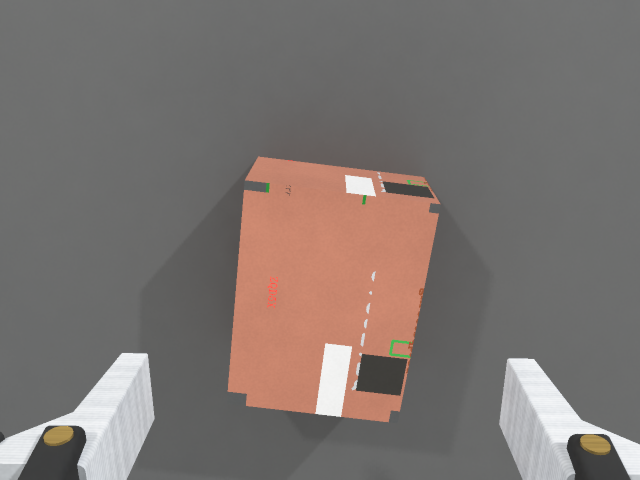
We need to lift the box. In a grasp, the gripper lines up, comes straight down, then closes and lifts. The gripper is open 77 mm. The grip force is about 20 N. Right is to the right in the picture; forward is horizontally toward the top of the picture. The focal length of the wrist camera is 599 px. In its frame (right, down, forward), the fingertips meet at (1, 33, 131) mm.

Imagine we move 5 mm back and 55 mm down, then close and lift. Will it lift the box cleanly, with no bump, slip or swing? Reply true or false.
true
